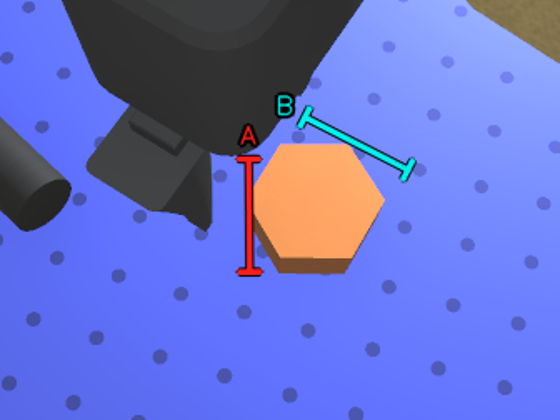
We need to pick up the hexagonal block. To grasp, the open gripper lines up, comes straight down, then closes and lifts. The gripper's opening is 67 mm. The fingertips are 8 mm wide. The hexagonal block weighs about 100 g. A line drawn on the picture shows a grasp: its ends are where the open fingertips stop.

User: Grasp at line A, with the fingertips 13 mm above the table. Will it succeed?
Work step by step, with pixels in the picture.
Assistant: Open fingertips: [248, 159] and [249, 271]
Way in: clear.
The fingers overlap it by 19 mm from their tips.
They meet a corner or a slope.
That's too steep for friction to hold.
Answer: No
